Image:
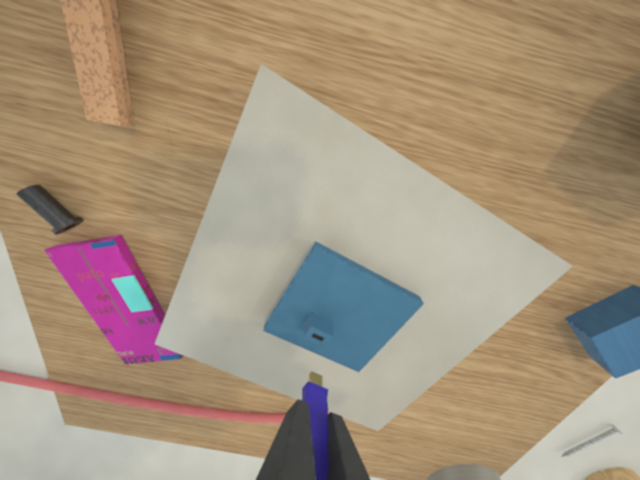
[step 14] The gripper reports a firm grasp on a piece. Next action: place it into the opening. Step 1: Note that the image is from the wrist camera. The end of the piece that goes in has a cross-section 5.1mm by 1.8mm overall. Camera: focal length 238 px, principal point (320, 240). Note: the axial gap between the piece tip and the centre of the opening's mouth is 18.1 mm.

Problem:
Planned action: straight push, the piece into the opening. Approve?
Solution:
Yes. It's lined up and straight, so push it straight in.
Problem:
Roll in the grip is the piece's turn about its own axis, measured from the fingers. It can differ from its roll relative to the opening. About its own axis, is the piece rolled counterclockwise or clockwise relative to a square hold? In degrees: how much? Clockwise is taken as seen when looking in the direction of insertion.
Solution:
Unclear from this view: somewhere between 6 deg clockwise and 22 deg counterclockwise. I'd look again from closer, or from another side.
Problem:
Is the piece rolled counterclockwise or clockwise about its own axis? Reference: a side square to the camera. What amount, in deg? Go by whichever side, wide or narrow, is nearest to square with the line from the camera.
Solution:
Can't tell exactly from this view: probably between 42 deg clockwise and 14 deg clockwise. I'd look again from closer, or from another side.
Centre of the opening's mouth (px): (317, 337)
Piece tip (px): (315, 374)
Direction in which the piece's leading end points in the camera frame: [0.03, -0.41, 0.91]
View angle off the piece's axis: 54 deg
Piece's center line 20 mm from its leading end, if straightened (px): (312, 436)
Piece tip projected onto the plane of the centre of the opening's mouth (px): (317, 337)
